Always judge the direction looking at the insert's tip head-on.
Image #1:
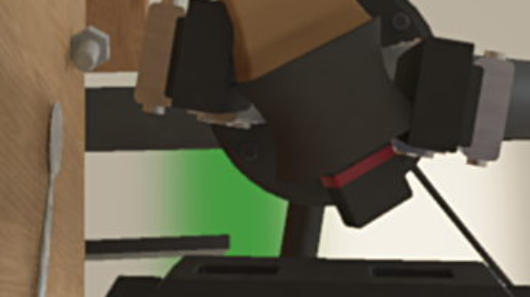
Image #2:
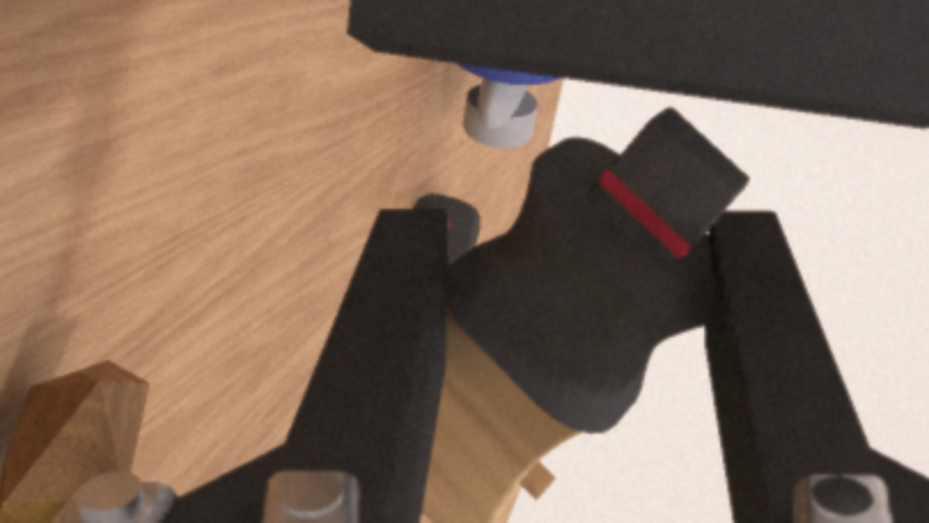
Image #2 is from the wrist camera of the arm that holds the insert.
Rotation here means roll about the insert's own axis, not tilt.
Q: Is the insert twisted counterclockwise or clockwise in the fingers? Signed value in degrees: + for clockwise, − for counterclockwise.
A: 28.6
